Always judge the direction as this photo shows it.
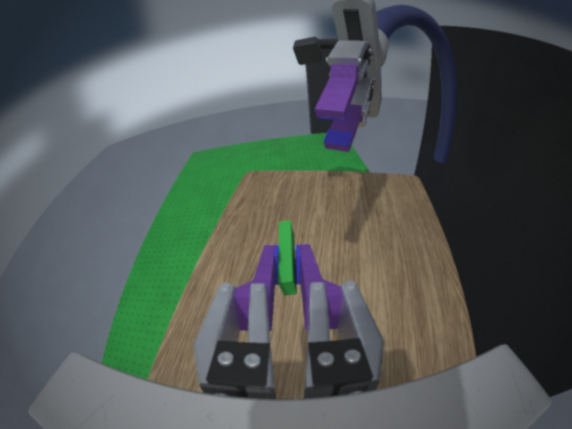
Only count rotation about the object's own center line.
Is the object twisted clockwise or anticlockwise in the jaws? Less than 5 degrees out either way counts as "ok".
Anticlockwise
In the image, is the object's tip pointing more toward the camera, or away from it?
Away
